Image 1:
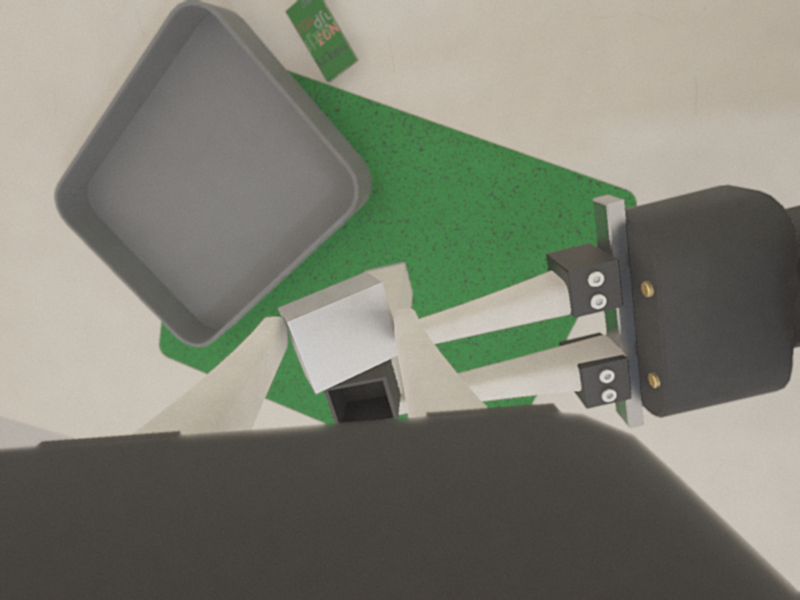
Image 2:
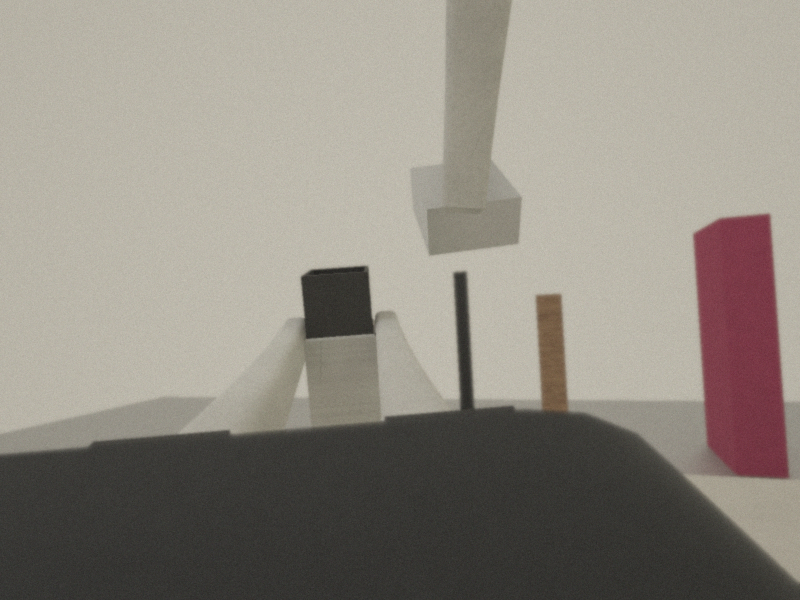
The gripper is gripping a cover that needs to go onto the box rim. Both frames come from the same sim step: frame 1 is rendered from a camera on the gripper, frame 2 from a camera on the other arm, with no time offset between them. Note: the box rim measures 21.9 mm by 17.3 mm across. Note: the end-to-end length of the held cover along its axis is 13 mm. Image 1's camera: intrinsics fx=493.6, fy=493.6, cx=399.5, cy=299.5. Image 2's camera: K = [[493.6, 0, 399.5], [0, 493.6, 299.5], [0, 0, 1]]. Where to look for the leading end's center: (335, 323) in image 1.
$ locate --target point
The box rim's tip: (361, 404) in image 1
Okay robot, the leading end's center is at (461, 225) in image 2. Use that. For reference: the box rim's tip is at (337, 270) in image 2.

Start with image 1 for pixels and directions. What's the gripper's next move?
Tilt the cover's back end 24° left and 12° farther from the camera, pivoting on its leading end. Move the cover 15.2 mm right and 31.4 mm farther from the camera. Then slide it straight on.
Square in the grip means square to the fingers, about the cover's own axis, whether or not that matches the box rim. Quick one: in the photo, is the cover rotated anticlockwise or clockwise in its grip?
It's rotated anticlockwise in its grip.
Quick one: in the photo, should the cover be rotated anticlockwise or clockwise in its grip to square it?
It should be rotated clockwise in its grip.
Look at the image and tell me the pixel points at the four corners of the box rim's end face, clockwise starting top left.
(322, 388), (385, 376), (398, 420), (337, 430)
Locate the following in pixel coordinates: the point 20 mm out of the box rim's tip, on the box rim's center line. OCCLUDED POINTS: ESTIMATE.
(352, 441)
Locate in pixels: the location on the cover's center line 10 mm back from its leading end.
(345, 334)
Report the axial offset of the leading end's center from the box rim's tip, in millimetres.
9.9 mm
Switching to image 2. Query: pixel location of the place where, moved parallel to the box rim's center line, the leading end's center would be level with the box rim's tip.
(463, 262)
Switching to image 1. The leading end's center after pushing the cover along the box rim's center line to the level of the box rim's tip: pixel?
(341, 310)
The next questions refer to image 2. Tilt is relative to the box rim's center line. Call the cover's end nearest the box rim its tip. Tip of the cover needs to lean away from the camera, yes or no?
No
